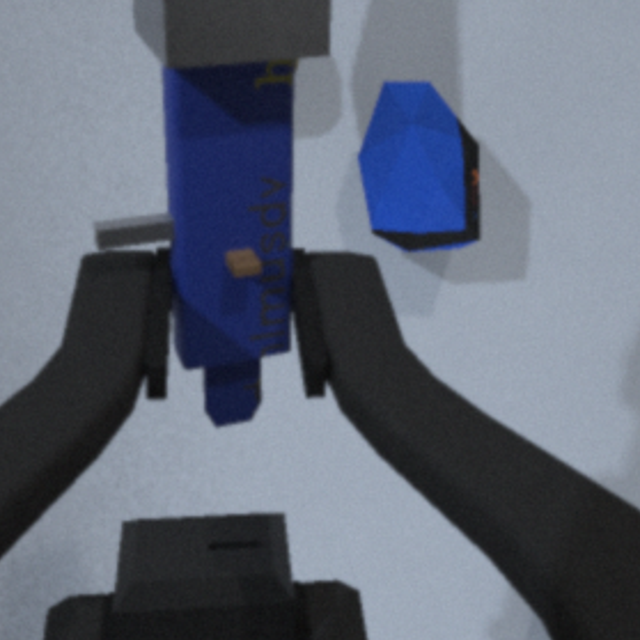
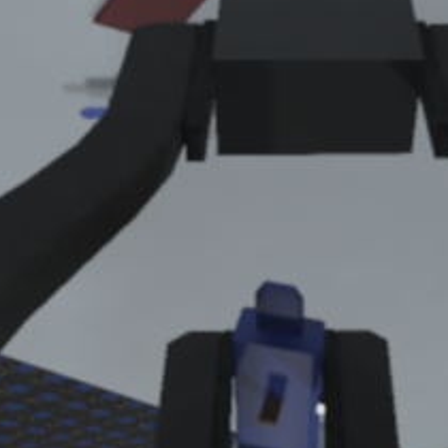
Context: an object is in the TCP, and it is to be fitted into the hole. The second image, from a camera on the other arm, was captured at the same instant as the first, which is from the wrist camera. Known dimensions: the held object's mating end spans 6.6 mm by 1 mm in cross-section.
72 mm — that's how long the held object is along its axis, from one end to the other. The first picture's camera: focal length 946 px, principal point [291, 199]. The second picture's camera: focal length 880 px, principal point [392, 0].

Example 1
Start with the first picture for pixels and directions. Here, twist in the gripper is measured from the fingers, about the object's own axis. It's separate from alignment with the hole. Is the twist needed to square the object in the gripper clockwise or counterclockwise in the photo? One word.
clockwise
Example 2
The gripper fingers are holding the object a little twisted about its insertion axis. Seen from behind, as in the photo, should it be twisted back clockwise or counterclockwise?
Clockwise
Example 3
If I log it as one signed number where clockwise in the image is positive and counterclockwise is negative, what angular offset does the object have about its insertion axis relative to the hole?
-14°
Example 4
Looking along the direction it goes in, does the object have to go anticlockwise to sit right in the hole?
No
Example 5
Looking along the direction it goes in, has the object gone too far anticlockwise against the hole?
Yes
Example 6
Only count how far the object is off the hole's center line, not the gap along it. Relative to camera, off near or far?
Near
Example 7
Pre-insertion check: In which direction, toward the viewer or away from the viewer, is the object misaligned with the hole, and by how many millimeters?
Toward the viewer, 6 mm
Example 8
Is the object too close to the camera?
Yes.
